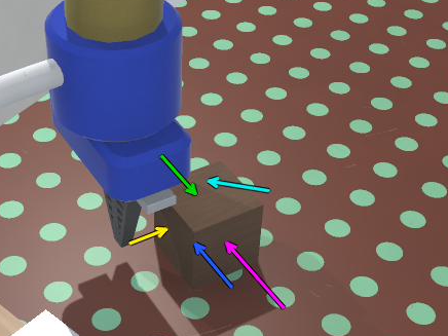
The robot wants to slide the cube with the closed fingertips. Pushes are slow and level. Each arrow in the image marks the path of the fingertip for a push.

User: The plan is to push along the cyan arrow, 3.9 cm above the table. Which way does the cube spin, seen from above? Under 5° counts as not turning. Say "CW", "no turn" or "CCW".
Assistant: CCW

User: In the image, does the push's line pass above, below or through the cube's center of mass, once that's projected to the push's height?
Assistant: Above it

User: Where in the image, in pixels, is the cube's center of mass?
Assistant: (206, 223)

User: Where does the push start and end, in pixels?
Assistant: From (268, 190) to (209, 181)
